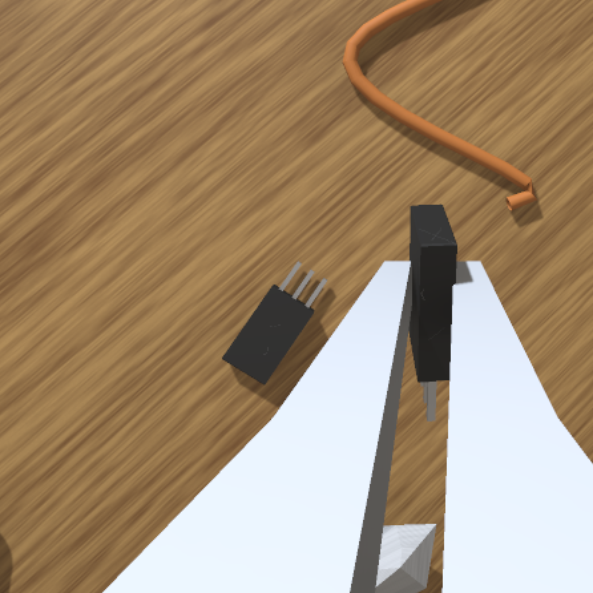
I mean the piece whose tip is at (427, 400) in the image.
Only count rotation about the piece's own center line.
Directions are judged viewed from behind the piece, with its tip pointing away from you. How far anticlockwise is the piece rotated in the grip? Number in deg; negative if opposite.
+10
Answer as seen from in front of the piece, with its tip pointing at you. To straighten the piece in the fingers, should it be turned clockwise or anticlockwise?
Anticlockwise
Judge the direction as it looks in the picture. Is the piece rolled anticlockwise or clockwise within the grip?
Anticlockwise
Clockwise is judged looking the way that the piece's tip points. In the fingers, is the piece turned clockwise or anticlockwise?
Anticlockwise
